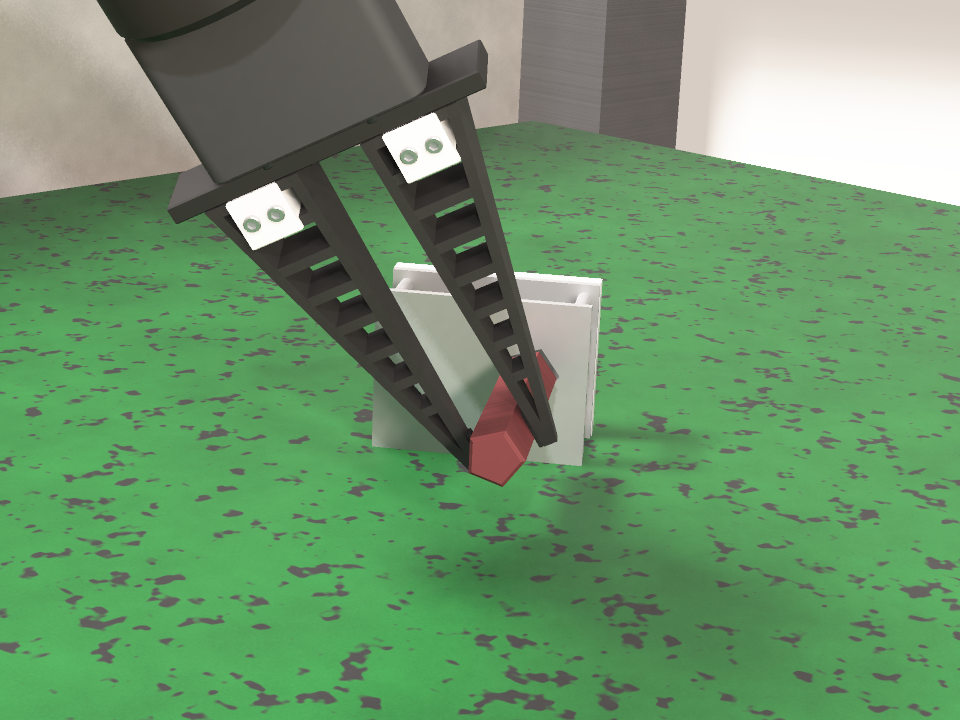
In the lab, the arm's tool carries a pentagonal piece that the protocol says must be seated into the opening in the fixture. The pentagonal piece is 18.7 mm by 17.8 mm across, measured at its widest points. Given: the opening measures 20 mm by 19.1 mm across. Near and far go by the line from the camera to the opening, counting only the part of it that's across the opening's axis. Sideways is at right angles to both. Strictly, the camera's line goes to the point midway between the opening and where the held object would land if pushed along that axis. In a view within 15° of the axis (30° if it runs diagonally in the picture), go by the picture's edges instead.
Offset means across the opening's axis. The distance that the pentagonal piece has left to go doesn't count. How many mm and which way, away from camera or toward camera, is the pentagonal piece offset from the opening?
3.5 mm toward the camera.
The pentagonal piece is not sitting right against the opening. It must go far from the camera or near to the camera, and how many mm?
Far from the camera, by 3.5 mm.
